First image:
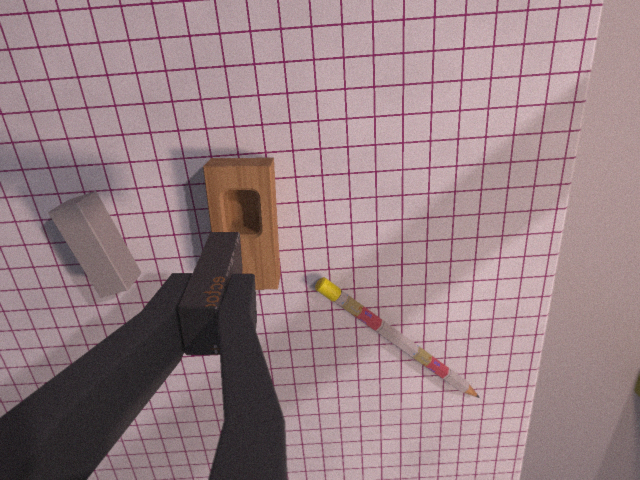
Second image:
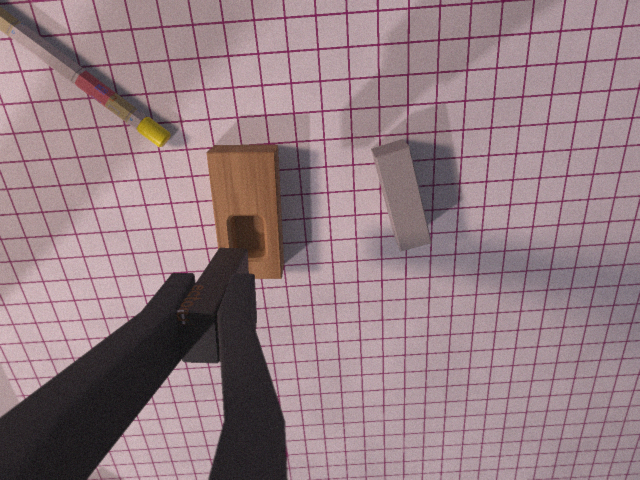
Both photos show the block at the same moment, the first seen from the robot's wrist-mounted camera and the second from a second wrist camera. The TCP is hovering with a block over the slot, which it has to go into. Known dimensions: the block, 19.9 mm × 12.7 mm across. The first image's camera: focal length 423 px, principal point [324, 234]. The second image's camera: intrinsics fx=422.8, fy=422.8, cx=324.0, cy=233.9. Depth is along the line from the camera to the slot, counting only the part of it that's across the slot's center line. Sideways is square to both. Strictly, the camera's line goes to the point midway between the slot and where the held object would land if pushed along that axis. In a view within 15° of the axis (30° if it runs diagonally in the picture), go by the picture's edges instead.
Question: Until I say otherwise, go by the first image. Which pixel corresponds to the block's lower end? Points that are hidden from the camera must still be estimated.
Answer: [226, 252]
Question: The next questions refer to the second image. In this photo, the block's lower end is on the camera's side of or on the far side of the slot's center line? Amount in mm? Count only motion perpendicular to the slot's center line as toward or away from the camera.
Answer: 2.7 mm to the camera's side
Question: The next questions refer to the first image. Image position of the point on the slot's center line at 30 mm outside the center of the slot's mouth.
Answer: [230, 238]
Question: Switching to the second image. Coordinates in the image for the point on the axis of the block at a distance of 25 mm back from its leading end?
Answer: [219, 297]
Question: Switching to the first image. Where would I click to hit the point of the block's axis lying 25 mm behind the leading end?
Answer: [216, 285]
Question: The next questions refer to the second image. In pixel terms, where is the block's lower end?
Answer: [234, 268]
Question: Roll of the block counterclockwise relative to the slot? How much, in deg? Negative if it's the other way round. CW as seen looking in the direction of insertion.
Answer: -2
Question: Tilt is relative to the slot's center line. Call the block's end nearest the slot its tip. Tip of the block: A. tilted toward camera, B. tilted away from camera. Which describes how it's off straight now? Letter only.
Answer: B
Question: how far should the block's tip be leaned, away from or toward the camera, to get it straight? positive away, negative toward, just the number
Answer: -2°
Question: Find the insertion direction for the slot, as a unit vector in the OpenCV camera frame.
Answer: [-0.01, -0.41, 0.91]
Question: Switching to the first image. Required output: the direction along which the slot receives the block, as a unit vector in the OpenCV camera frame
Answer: [-0.01, -0.41, 0.91]
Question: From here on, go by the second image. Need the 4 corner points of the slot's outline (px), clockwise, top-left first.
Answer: [228, 216], [262, 216], [265, 259], [233, 259]
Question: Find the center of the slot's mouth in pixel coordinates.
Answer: [247, 238]
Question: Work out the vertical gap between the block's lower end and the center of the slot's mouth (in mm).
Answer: 37.7
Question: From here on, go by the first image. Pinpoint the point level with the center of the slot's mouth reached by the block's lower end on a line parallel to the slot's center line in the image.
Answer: [241, 219]
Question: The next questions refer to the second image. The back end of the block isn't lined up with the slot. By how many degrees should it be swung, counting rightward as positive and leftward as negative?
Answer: +3°
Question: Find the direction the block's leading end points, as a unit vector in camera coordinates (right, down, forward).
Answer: [0.03, -0.35, 0.93]
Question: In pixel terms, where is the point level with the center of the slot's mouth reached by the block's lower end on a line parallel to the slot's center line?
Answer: [247, 233]
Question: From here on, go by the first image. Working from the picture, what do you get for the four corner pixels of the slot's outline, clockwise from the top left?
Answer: [222, 191], [256, 190], [259, 235], [226, 235]
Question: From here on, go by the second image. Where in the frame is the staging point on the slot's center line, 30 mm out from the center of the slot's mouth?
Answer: [237, 265]
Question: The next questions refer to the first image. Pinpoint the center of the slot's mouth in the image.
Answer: [241, 213]
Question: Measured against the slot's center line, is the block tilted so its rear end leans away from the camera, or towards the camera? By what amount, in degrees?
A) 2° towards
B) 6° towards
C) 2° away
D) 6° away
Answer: C
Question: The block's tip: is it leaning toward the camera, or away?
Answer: toward
